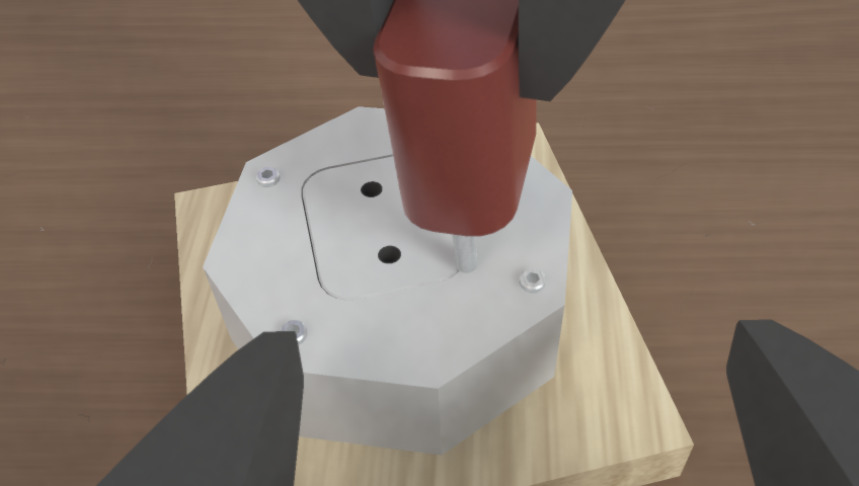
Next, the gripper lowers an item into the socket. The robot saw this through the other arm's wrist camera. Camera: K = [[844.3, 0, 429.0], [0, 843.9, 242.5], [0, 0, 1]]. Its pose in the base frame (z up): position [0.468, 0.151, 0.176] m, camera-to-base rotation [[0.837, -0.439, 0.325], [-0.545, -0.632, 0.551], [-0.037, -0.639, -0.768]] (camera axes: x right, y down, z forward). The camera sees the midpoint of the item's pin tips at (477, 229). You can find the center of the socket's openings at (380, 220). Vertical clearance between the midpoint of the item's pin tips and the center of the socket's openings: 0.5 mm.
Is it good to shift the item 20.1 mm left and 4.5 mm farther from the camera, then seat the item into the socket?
Not yet. Tilt the item's top 4 degrees right, pivoting on its bottom. Roll it 28 degrees counterclockwise, as seen from its top. Then make that move, and slide it straight in.

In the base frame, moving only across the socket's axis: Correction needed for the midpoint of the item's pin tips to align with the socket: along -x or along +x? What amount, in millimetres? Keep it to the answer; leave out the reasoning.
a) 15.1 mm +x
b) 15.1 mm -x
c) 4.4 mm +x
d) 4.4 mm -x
b

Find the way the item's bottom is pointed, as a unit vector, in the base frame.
[0.06, -0.02, -1.00]
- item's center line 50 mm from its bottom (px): (460, 32)
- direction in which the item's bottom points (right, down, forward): [0.10, 0.63, 0.77]
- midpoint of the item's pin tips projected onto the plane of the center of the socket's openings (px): (477, 231)
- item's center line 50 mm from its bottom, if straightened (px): (478, 28)
